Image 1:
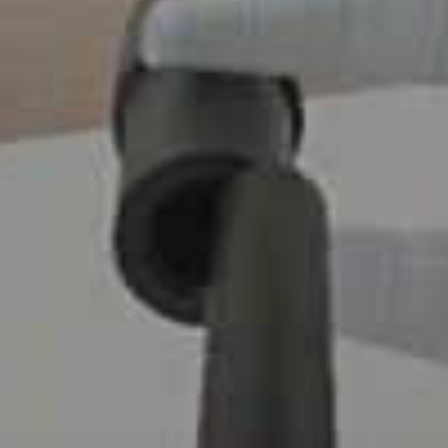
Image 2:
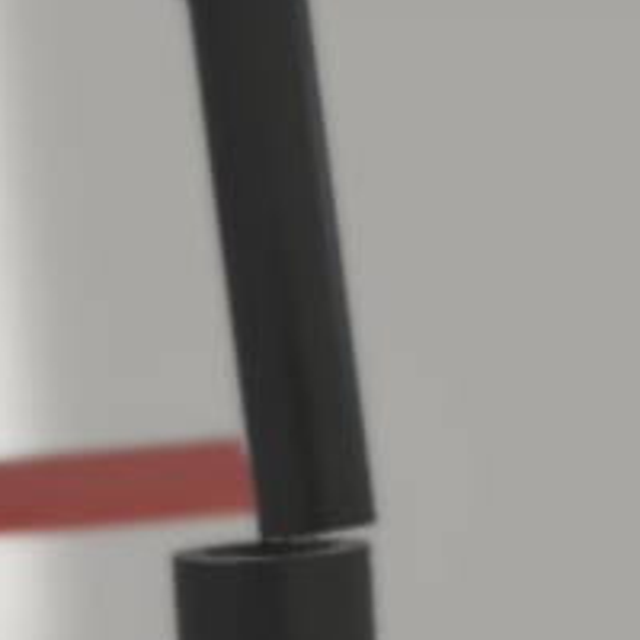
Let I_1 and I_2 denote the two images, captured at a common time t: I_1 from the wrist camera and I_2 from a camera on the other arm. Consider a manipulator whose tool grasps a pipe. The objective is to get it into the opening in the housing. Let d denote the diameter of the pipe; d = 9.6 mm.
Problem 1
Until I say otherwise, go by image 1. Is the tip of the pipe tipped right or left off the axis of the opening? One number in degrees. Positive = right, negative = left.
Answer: 3

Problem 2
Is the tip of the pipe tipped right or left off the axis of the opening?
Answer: right
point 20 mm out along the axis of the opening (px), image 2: [255, 304]
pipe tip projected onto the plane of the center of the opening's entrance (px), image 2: [319, 551]
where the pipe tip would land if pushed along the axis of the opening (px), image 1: [270, 208]

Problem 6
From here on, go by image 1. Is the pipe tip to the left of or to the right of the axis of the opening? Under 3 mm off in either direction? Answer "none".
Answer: right

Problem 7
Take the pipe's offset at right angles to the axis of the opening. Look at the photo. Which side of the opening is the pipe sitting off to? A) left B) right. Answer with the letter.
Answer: B
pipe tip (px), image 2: [318, 531]
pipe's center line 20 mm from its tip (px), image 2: [284, 278]
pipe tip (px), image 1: [271, 215]

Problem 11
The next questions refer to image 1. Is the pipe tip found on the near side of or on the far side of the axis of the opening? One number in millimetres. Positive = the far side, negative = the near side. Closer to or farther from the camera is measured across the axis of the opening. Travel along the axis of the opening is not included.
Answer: -2.8

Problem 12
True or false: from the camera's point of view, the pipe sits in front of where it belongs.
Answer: True

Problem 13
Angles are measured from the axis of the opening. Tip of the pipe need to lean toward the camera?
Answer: No

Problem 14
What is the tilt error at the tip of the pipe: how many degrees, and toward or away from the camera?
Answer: 4° toward the camera
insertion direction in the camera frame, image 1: [-0.03, -0.36, 0.93]
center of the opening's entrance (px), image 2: [271, 547]
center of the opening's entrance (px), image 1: [209, 241]
